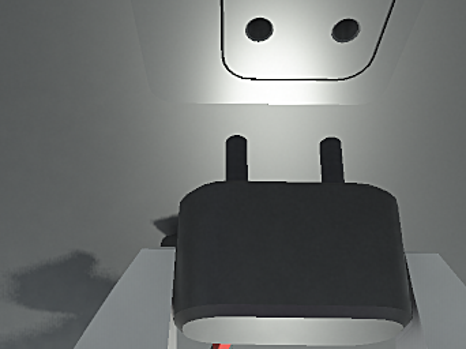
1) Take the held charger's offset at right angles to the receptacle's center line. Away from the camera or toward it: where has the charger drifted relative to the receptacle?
Away from it

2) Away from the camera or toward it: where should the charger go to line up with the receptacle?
Toward it

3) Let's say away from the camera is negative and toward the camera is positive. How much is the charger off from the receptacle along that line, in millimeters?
-1.1 mm

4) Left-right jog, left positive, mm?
-5.1 mm
